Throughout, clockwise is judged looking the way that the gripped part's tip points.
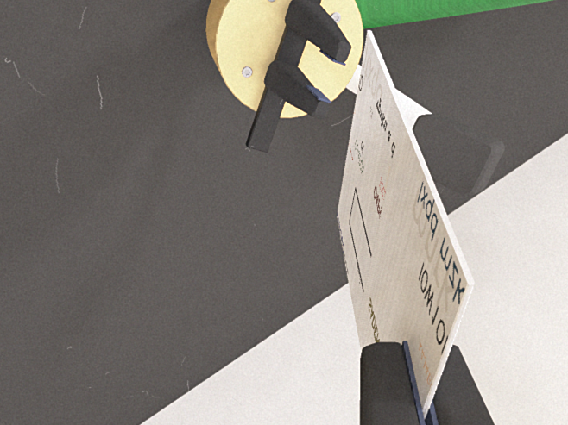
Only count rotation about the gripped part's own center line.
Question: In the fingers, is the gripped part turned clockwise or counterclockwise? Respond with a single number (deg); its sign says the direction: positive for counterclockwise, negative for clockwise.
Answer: -2.7
